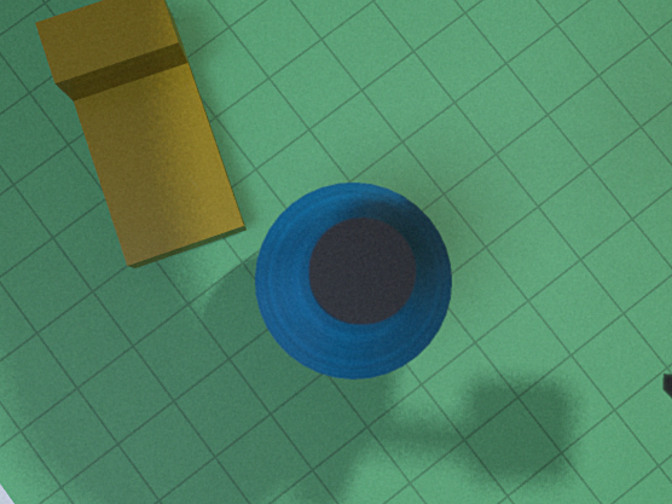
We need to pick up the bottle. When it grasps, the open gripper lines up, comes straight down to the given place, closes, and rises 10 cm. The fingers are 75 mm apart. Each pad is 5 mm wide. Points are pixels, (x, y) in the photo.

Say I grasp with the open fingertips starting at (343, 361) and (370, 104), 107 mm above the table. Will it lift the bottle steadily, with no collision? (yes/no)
yes
